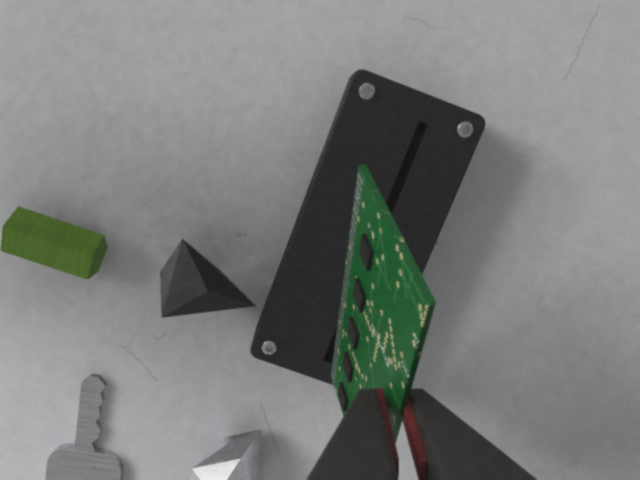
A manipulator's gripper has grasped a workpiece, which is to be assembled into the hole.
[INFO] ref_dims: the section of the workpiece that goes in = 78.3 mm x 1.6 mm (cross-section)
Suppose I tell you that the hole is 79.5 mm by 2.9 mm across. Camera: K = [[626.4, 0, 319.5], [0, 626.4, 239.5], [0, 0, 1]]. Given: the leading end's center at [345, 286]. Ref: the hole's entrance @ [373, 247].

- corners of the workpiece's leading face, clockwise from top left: [357, 170], [364, 170], [336, 371], [331, 372]
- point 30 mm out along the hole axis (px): [383, 273]
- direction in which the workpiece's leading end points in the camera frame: [-0.25, -0.67, 0.70]
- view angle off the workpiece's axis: 50°
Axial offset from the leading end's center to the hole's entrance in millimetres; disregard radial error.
Hard to tell when looking along the axis: about 19 to 39 mm. A look from the side would help.
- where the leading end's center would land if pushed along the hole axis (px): [341, 260]
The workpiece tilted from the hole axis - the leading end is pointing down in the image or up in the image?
up
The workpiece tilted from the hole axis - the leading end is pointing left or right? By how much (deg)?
left, 14°
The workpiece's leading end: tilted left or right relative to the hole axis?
left
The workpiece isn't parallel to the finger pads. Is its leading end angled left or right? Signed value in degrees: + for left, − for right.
+14
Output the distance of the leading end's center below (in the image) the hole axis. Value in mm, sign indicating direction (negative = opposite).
+4.1
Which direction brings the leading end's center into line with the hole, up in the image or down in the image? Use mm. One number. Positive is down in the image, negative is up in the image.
-4.1
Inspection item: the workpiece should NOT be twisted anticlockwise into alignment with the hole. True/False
True
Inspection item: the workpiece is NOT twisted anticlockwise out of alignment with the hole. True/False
False
